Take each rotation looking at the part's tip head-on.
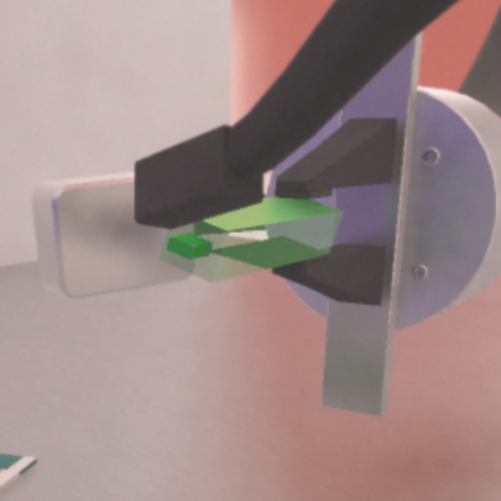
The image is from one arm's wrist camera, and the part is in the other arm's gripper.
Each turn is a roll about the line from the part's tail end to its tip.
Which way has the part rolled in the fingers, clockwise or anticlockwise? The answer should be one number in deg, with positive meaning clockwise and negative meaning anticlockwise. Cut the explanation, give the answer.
16.3
